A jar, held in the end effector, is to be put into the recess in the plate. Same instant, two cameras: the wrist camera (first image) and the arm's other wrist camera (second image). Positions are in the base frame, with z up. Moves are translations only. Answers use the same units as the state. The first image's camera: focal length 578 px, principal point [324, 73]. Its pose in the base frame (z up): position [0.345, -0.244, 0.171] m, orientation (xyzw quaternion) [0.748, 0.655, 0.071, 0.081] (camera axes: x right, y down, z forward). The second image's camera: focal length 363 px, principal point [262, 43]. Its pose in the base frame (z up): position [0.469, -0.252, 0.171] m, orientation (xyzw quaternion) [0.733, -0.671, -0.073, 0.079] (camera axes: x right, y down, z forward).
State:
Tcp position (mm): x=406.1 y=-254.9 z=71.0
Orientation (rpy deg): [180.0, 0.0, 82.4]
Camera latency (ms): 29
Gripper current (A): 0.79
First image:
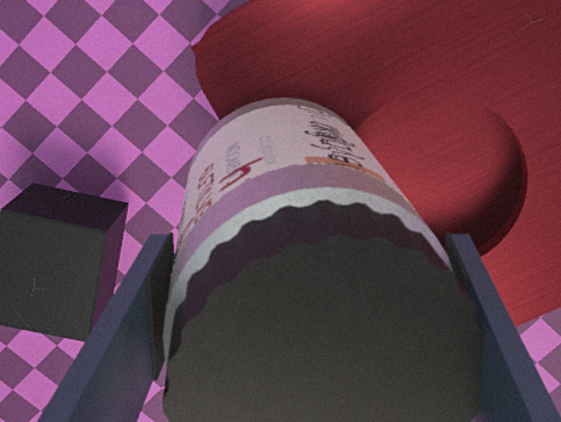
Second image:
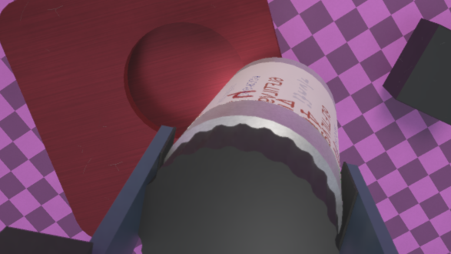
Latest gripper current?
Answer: 0.79 A
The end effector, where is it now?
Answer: x=406.1 y=-254.9 z=71.0
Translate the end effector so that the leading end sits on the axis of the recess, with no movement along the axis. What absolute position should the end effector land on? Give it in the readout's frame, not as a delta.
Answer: x=414.0 y=-213.0 z=71.0
